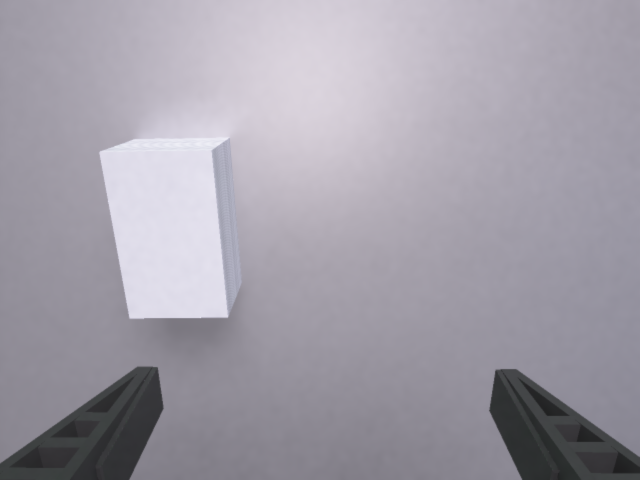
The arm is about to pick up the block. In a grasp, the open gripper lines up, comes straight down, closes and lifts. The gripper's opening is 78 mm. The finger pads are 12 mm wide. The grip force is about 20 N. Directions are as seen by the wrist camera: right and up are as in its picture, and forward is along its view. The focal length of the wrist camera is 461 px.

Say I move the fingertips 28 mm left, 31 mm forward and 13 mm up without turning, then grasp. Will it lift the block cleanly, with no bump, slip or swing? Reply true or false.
false

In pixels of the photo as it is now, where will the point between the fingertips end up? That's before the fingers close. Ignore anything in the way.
[233, 314]

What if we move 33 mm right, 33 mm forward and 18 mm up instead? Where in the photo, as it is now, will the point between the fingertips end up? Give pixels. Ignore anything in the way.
[431, 295]

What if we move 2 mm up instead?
[325, 381]

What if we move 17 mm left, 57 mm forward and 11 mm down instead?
[275, 369]
